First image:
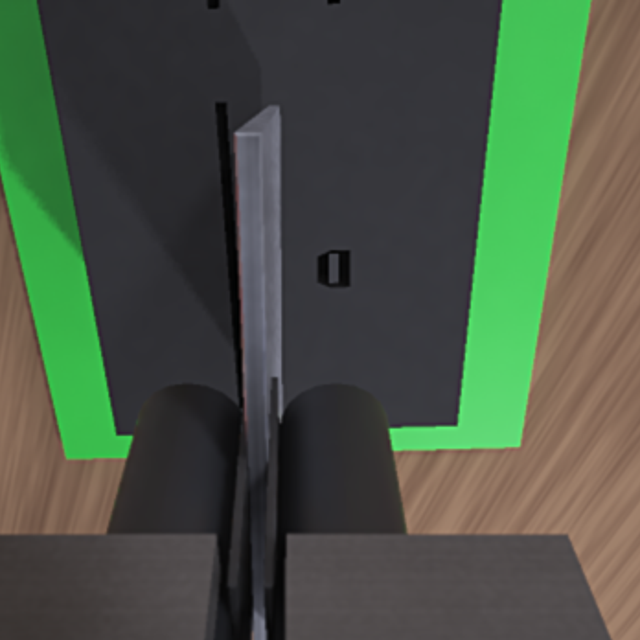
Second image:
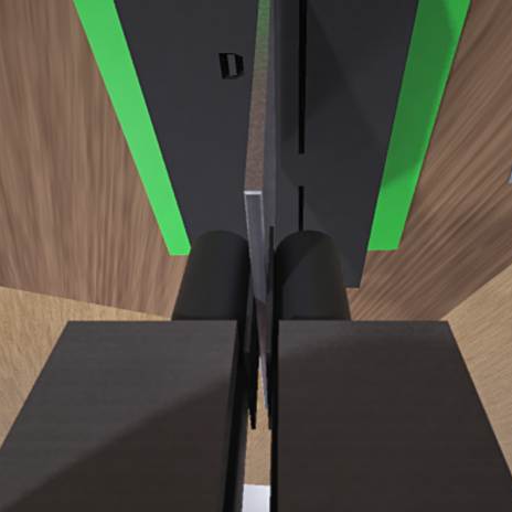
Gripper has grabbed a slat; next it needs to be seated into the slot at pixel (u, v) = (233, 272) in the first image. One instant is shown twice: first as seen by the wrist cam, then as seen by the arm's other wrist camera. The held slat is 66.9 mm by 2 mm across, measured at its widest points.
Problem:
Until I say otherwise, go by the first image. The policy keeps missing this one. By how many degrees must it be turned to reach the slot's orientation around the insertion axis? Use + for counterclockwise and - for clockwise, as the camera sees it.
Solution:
2°

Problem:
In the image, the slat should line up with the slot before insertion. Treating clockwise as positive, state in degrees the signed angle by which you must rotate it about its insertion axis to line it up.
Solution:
-2°

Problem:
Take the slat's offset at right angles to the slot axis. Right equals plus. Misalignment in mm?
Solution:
10.0 mm

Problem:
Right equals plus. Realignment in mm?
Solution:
-10.0 mm
